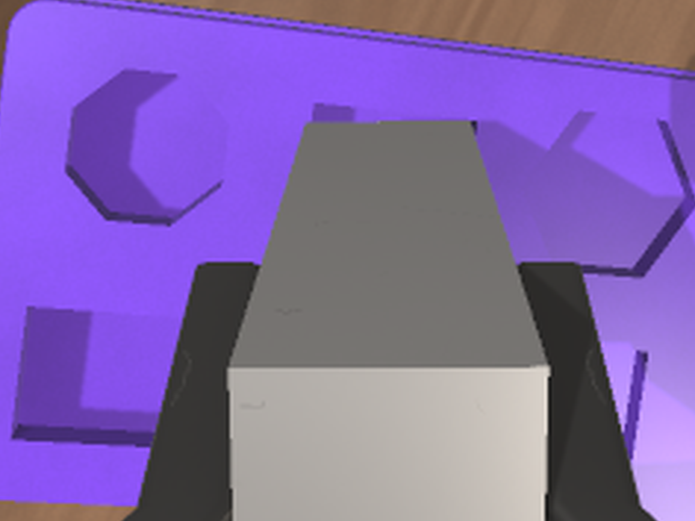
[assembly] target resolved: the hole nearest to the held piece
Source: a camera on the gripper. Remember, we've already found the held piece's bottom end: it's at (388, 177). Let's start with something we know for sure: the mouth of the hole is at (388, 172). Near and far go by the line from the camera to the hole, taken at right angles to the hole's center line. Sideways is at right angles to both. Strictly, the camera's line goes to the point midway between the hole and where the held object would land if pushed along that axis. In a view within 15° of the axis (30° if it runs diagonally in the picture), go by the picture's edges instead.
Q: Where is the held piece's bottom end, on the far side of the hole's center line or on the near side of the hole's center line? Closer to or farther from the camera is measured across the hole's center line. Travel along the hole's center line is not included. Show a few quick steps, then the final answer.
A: Tip at (388, 177), hole at (388, 172)
Gap along the axis ≈ 10.4 mm
Pushed straight in, it lands at (380, 163)
Its miss has a component of 11.9 px to the near side
Scale that way ≈ 5.15 px/mm
Offset = 11.9 / 5.15 = 2.3 mm
Final answer: near side

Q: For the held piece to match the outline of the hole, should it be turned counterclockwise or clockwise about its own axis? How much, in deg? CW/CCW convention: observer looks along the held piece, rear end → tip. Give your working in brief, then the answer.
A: Across its tip, its midline runs from (306, 178) to (469, 177)
Matched to the hole, that would run from (307, 166) to (468, 189)
So it's rolled about 8° counterclockwise
Final answer: clockwise, 8 deg

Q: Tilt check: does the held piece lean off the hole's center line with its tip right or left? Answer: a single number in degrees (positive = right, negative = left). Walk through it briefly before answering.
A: Tip at (388, 177)
50 mm back along its center line: (388, 318)
If it were straight, that would be at (445, 282)
The difference has a component of 68.0 px left
At about 8.23 px/mm, that's 68.0 / 8.23 = 8.3 mm
Its rear end leans asin(8.3 / 50) = 10° that way, so its tip points right
Final answer: 10

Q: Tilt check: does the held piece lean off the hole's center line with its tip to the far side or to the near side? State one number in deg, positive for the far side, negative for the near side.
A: -1

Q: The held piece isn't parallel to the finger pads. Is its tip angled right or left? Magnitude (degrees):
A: 0 deg
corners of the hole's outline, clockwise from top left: (313, 102), (477, 121), (460, 240), (297, 225)
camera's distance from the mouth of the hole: 17.4 cm
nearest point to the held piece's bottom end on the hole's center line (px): (396, 187)
